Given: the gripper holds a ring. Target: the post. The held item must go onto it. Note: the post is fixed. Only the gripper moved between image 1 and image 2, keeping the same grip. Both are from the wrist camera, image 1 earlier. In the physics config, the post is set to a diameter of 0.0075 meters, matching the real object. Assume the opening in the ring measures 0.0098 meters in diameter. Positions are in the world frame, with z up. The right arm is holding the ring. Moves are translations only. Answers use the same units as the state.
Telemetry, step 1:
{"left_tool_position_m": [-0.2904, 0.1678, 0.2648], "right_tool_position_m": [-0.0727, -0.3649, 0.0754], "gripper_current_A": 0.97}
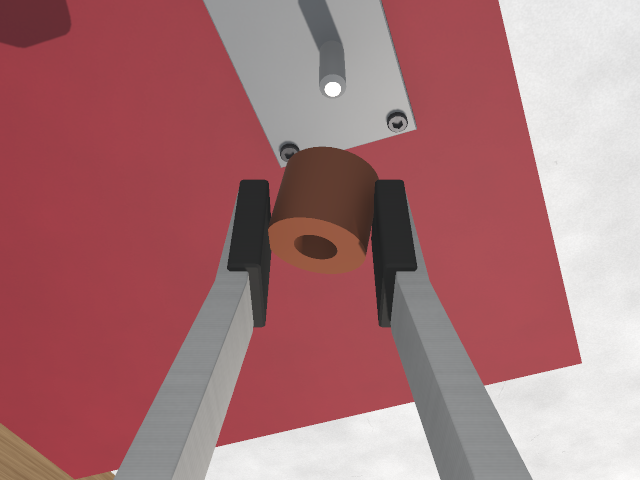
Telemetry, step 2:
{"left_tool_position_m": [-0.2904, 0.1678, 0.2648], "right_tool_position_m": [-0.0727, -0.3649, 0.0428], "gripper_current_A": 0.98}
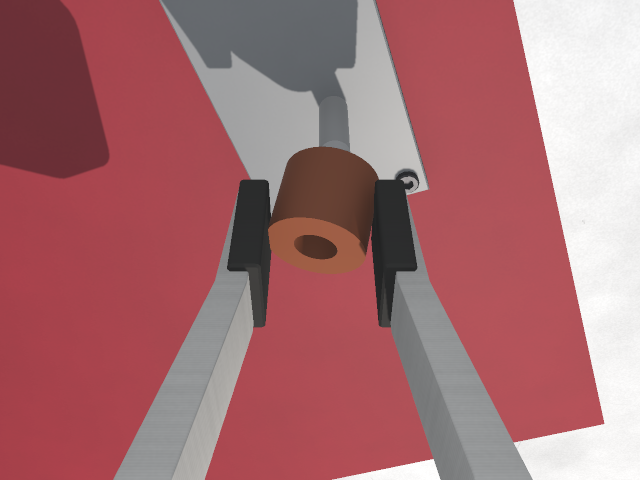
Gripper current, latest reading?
0.98 A
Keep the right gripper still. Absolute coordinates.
[-0.0727, -0.3649, 0.0428]
